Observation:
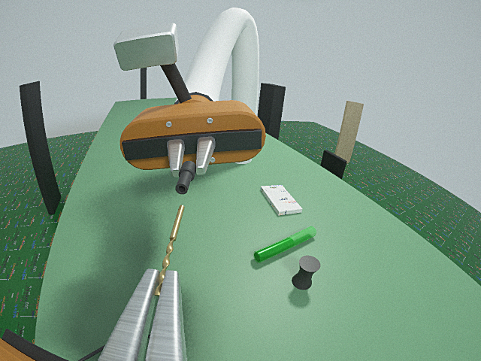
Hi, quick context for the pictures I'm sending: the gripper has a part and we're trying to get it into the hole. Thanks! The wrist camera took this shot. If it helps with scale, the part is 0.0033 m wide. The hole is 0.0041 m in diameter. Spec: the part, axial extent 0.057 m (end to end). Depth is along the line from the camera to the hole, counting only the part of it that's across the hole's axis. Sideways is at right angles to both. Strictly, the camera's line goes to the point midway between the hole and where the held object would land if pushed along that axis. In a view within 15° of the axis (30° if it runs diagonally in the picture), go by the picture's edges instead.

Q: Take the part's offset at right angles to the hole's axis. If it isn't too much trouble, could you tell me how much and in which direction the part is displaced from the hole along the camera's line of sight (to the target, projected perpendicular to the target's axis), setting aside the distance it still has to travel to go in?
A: 7.4 mm away from the camera
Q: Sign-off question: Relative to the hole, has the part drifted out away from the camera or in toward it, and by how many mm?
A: Out away from the camera, 7.4 mm
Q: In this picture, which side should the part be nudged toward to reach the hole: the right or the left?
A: It should be nudged toward the left.
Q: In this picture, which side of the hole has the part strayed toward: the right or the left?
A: It has strayed toward the right.
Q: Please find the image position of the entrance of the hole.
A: (181, 189)
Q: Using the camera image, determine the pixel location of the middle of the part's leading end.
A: (182, 206)
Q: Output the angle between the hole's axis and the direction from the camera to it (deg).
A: 35
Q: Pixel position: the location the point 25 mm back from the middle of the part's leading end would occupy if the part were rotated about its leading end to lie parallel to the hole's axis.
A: (172, 238)
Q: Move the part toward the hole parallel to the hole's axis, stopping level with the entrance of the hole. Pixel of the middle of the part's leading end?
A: (183, 200)
